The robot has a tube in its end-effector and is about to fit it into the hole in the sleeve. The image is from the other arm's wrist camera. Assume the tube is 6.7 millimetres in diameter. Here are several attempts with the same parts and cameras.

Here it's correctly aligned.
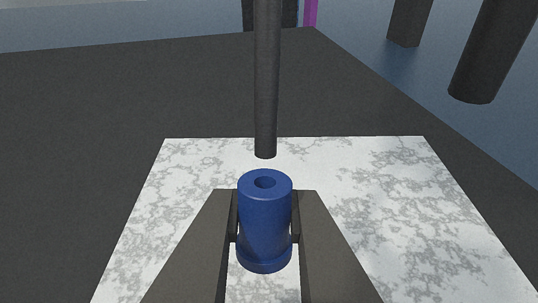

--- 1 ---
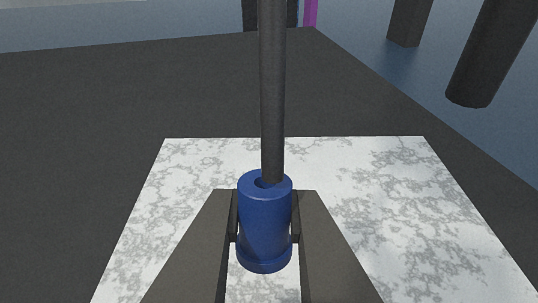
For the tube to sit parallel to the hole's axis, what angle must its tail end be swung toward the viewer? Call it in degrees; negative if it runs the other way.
2

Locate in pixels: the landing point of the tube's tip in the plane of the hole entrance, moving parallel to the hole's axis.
[272, 189]

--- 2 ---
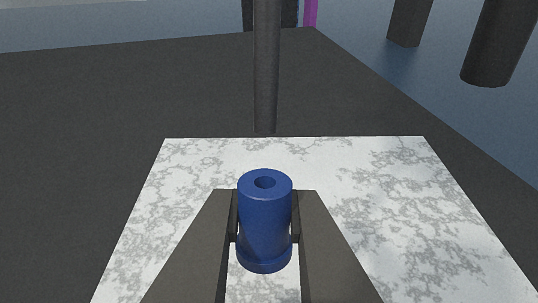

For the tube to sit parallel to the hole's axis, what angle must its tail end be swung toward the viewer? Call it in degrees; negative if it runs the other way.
0

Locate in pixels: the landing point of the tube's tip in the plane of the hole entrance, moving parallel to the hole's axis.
[264, 182]

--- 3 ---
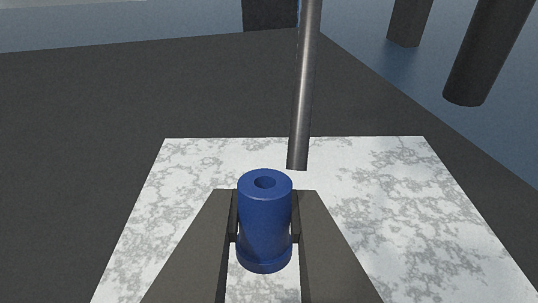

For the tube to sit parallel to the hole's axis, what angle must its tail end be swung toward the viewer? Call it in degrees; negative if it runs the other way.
28

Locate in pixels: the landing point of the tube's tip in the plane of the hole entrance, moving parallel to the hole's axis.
[295, 179]

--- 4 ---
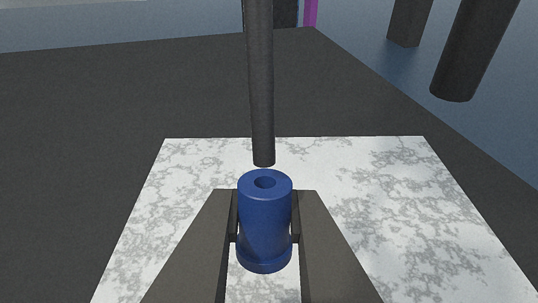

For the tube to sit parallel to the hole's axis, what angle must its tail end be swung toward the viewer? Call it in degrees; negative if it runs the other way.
1

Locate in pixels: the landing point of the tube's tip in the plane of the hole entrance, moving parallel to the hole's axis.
[264, 186]

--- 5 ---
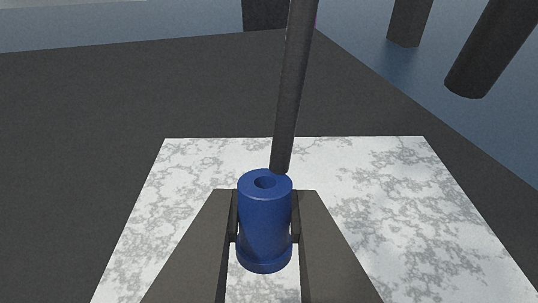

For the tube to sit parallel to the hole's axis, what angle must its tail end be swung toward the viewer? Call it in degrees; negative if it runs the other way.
-7

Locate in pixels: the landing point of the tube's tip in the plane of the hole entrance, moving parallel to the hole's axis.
[278, 171]

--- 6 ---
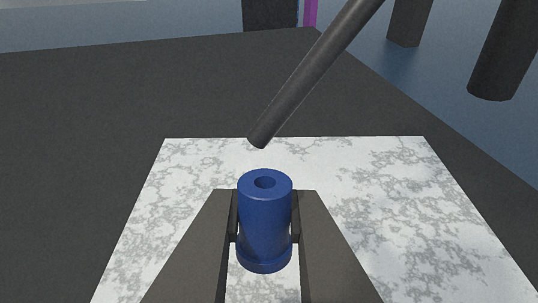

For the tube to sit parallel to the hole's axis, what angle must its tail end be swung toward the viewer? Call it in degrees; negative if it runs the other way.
-8

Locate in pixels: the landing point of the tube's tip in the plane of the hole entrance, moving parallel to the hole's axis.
[255, 179]

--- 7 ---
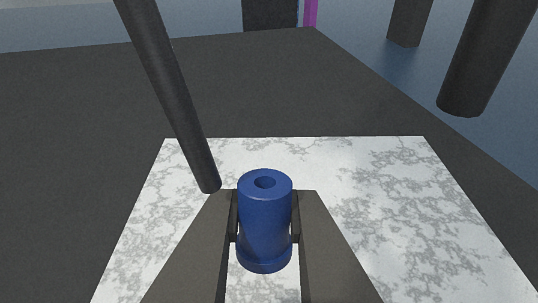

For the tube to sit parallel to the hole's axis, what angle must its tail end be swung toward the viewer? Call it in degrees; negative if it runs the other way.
-14

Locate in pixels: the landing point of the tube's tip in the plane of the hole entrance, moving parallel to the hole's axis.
[211, 191]
